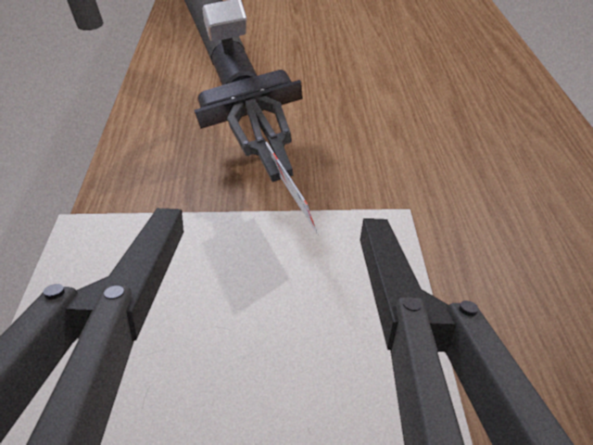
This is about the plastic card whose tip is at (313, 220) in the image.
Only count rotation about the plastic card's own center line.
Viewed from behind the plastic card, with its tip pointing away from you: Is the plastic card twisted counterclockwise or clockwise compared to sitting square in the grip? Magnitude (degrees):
clockwise, 9°
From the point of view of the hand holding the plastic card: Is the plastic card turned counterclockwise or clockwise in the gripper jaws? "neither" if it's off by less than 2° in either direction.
clockwise
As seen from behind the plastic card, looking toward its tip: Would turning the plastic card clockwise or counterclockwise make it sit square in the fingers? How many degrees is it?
counterclockwise, 9°
